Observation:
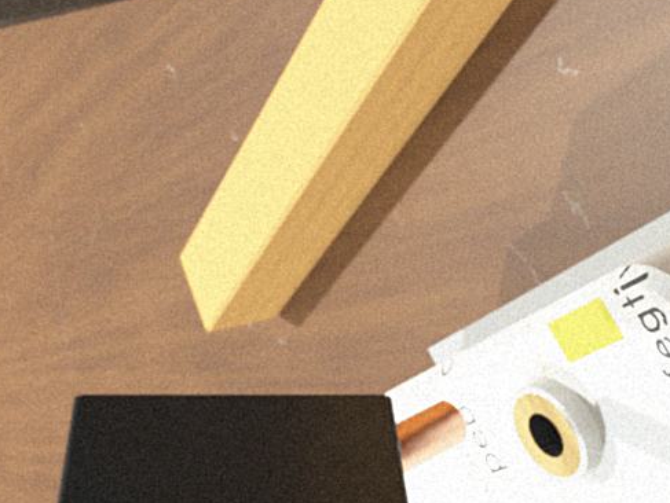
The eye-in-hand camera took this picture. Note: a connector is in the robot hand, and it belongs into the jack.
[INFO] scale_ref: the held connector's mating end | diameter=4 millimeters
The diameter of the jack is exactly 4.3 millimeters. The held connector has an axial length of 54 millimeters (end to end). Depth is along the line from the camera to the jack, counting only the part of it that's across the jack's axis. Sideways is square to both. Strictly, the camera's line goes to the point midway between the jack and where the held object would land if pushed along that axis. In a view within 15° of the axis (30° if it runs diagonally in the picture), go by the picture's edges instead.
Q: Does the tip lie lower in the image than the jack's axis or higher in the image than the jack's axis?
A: Higher
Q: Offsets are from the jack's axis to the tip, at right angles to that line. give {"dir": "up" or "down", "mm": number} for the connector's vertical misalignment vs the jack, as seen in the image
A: {"dir": "up", "mm": 5}
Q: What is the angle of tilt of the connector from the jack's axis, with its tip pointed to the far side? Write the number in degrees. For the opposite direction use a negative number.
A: 3
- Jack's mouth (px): [546, 435]
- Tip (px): [455, 419]
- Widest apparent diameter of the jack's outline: 51 px
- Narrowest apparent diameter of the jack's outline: 27 px
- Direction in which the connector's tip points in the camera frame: [0.82, -0.20, 0.53]
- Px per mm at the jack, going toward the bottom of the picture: 11.8
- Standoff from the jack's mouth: 8 mm
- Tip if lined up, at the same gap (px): [482, 474]
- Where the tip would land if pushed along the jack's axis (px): [519, 382]
